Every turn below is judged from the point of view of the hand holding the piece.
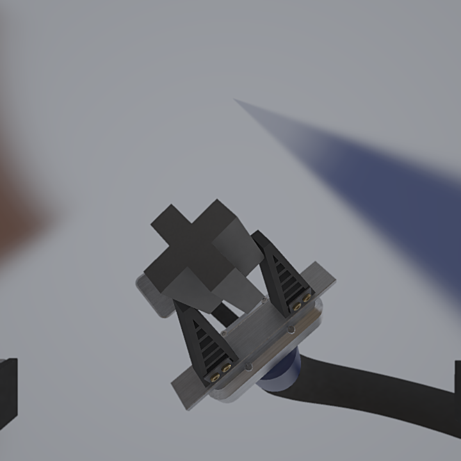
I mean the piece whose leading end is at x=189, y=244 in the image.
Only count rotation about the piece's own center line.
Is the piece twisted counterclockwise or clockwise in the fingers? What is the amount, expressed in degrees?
clockwise, 3°
